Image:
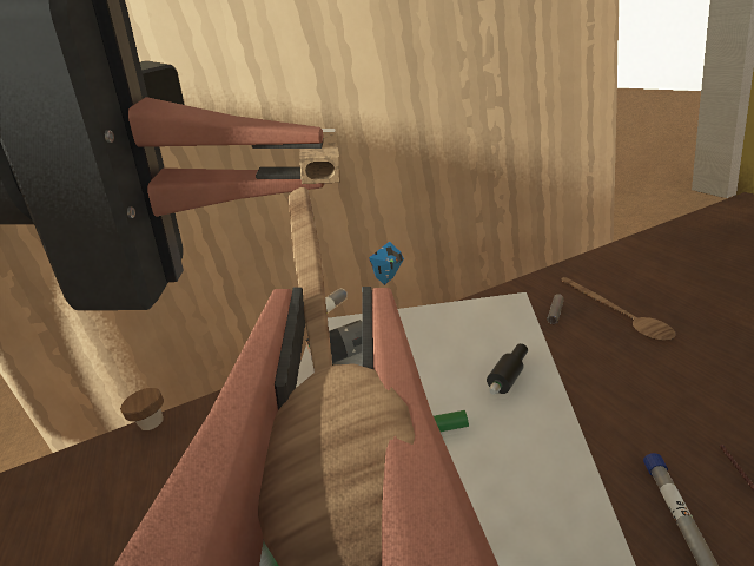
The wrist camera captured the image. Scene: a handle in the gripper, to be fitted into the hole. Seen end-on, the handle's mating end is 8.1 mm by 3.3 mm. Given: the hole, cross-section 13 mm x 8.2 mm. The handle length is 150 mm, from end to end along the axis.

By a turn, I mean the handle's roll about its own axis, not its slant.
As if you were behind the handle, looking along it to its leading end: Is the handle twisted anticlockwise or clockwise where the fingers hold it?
Anticlockwise
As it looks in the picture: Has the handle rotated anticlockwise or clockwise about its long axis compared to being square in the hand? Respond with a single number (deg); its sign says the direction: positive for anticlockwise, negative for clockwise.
22
